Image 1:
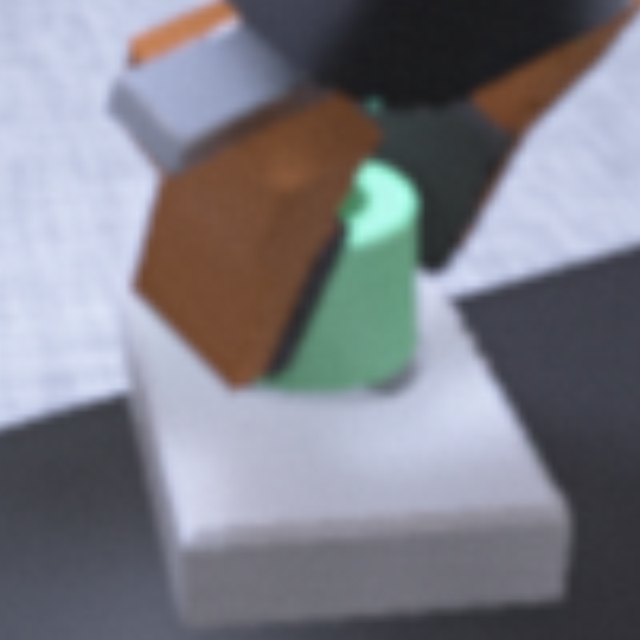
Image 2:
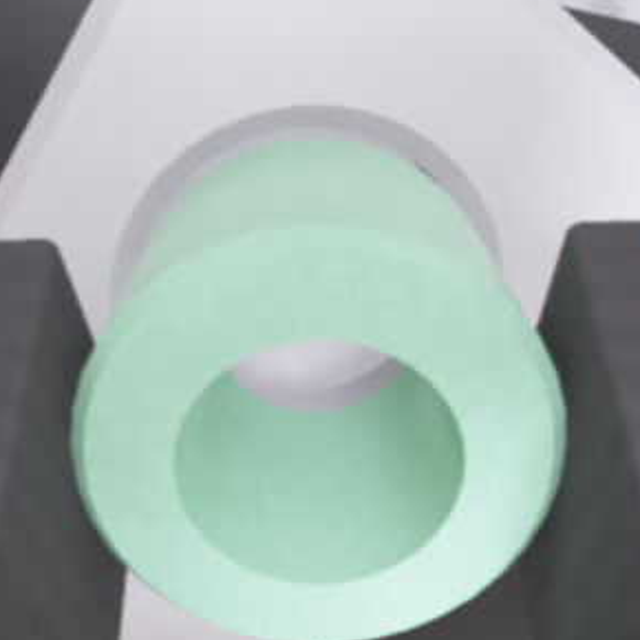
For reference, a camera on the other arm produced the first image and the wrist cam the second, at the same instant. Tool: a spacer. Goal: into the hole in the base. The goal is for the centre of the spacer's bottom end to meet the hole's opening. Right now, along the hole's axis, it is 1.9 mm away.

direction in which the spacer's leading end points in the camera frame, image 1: [0.06, 0.85, 0.53]
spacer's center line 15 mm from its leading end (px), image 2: (317, 411)
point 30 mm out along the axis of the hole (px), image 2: (385, 534)

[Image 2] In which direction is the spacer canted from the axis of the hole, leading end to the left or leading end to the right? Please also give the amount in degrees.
right, 6°

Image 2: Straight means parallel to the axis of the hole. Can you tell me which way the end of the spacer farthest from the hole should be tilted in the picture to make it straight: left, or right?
Right
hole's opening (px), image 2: (312, 313)
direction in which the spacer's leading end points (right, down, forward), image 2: [-0.02, -0.50, 0.86]
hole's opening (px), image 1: (318, 350)
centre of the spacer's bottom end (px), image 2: (315, 321)
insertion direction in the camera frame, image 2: [-0.14, -0.50, 0.85]

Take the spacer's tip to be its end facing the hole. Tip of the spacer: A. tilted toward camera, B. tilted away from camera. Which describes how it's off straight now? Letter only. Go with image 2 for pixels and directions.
B

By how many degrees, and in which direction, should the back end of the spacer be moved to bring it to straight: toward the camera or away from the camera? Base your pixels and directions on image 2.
2°, away from the camera
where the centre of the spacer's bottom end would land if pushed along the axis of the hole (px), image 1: (318, 350)
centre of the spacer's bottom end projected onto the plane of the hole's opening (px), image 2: (312, 313)
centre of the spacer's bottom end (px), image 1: (318, 339)
